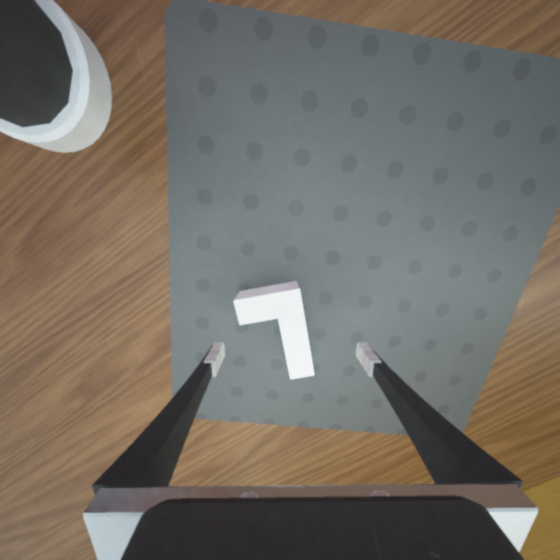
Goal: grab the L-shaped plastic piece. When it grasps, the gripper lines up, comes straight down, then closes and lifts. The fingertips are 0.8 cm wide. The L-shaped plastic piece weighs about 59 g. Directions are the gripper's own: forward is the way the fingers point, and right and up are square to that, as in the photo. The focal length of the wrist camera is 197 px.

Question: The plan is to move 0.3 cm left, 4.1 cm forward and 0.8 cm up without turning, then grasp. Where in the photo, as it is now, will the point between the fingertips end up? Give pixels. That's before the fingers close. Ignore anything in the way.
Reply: (284, 314)

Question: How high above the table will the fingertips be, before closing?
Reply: 1.1 cm

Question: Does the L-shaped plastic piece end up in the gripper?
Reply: Yes.

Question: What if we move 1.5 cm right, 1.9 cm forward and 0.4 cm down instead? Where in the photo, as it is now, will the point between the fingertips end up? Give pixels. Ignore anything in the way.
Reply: (307, 339)

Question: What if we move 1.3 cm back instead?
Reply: (292, 360)

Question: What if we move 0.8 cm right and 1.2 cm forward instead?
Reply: (299, 339)
